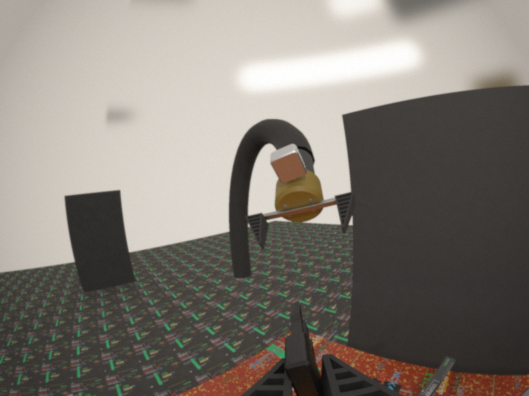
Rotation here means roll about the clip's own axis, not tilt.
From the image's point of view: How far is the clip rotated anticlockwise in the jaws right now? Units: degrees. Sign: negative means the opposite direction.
14
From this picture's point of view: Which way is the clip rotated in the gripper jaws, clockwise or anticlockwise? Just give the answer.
Anticlockwise
